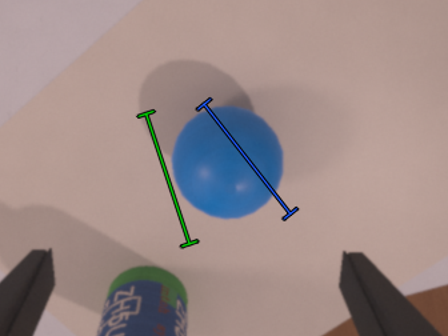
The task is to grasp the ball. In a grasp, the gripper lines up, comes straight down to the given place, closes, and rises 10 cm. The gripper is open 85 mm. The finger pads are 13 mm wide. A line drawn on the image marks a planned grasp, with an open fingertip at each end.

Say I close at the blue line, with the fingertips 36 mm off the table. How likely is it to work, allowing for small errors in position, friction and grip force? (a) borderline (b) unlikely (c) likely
c
